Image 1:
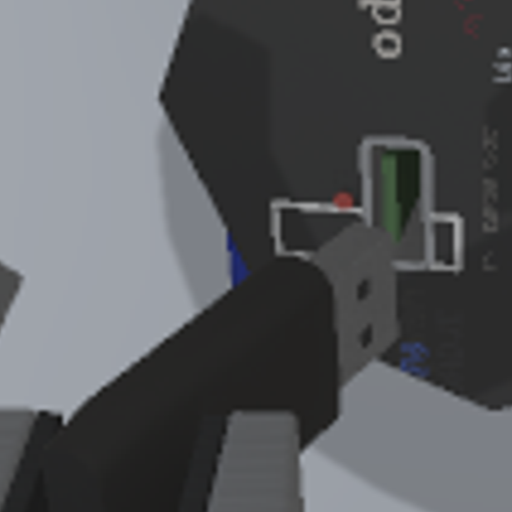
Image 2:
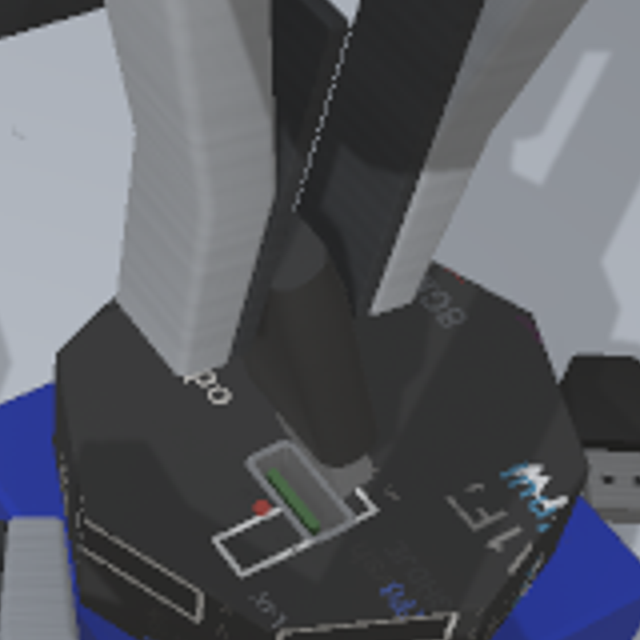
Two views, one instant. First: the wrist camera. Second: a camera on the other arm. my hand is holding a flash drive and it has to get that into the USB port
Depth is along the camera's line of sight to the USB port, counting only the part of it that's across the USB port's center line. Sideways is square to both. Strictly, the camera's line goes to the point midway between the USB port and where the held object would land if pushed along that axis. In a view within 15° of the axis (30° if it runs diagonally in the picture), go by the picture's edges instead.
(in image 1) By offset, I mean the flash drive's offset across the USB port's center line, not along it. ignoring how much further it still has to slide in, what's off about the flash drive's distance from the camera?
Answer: it's too far
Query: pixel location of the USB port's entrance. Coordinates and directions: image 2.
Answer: (300, 491)
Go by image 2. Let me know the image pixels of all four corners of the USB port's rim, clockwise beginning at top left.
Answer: (251, 462), (288, 445), (349, 520), (312, 538)
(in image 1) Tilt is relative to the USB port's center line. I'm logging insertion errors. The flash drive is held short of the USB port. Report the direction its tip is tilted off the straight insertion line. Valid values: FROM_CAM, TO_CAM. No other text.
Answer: TO_CAM
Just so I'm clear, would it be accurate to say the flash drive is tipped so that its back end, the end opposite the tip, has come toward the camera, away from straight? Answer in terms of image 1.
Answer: No
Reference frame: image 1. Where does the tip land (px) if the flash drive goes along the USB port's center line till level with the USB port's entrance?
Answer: (399, 229)
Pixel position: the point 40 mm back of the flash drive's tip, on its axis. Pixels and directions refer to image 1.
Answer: (118, 495)
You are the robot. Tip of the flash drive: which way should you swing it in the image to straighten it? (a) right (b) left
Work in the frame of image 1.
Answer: b
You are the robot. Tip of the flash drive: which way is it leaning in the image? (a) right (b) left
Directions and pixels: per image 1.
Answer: a
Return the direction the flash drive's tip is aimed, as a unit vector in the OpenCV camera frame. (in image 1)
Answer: [0.48, -0.54, 0.69]
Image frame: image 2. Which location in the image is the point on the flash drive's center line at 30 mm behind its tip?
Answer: (285, 313)
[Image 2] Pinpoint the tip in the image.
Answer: (327, 451)
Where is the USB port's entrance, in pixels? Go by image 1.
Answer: (397, 204)
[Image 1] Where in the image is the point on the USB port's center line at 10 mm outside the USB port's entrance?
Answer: (375, 253)
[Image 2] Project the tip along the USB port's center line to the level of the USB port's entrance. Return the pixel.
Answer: (314, 507)
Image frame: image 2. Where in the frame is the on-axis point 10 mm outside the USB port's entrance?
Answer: (312, 436)
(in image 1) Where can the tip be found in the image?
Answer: (377, 280)
